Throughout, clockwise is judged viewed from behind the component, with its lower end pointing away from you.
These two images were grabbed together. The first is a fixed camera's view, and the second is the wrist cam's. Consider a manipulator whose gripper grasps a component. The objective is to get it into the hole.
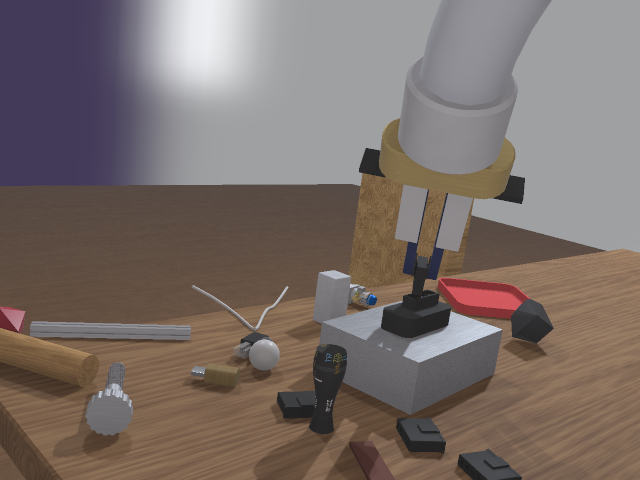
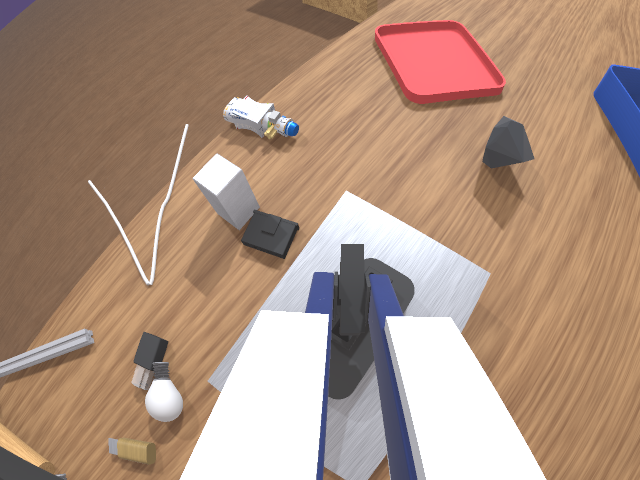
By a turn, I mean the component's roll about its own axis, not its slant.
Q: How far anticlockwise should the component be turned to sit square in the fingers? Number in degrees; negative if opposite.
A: -2
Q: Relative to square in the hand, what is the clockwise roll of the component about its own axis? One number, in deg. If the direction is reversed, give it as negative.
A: -2
